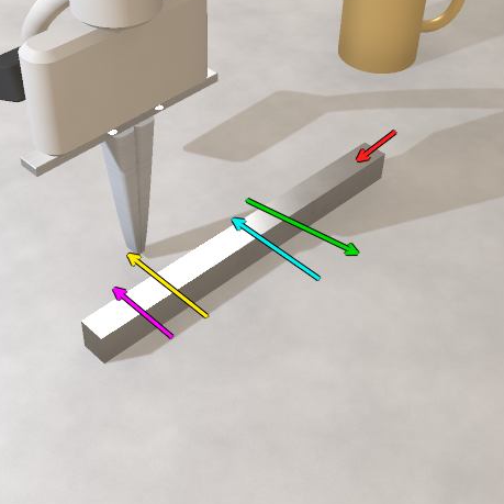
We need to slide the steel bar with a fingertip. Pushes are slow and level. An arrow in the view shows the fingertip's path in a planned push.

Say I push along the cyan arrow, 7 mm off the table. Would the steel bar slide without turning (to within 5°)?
No.
